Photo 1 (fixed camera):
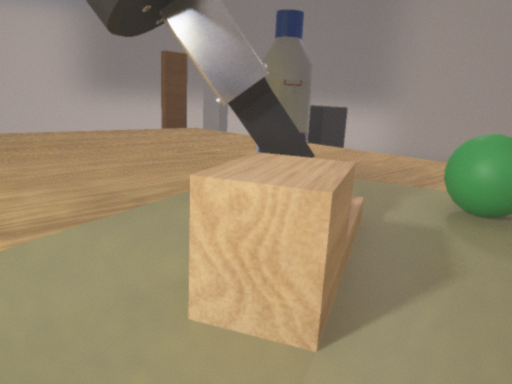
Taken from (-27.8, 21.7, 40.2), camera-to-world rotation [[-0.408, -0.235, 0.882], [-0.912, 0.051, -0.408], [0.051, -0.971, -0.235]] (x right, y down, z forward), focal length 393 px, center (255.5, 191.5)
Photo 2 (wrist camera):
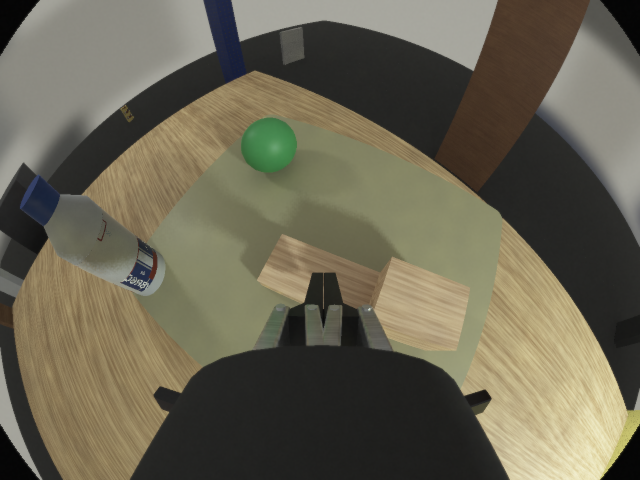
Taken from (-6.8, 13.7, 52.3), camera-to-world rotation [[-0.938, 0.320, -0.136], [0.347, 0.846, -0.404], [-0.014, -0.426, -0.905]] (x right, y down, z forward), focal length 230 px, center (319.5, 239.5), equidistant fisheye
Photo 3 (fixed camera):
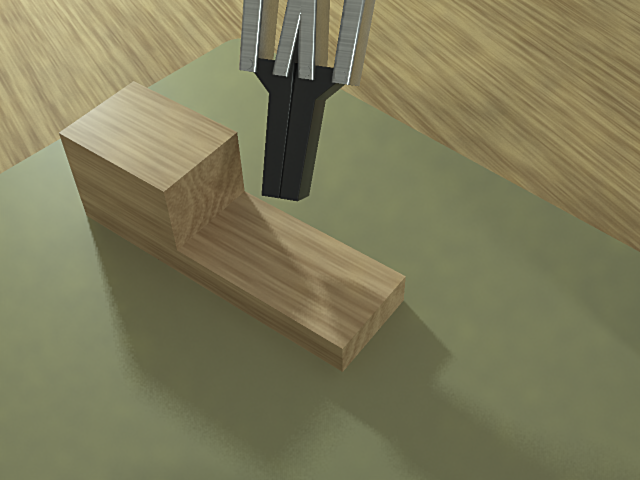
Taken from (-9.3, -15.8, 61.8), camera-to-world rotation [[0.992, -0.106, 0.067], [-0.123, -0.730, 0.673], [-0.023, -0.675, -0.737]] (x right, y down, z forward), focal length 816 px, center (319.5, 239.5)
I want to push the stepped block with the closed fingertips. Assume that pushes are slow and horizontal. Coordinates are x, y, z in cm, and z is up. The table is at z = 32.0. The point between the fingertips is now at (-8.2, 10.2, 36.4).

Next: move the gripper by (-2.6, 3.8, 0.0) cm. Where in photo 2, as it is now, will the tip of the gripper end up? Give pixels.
(378, 323)

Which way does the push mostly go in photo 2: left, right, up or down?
right

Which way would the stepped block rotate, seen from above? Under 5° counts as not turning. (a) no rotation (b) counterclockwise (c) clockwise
b

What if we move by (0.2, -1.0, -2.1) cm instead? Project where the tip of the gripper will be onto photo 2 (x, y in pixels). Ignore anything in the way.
(317, 283)

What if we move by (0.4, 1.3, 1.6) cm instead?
(324, 302)

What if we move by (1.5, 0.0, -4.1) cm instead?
(307, 304)

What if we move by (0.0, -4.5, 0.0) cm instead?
(303, 233)

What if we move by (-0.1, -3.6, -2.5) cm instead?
(310, 255)

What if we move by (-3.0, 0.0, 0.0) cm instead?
(362, 273)

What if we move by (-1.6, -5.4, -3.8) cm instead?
(319, 238)

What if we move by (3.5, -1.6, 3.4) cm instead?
(259, 269)
